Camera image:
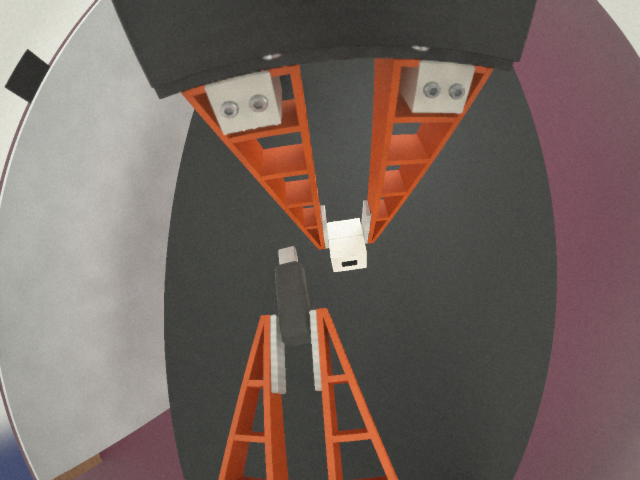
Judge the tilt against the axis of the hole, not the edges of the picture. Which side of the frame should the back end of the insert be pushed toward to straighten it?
Left

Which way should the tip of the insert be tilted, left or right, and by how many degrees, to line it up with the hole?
Right, 5 degrees

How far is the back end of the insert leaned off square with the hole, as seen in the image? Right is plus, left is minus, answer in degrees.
5°

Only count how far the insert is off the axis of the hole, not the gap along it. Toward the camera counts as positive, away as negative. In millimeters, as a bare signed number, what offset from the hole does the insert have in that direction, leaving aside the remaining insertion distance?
25

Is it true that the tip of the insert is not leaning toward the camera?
Yes

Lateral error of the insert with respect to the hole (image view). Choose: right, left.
Left

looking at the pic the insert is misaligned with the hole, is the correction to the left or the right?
to the right
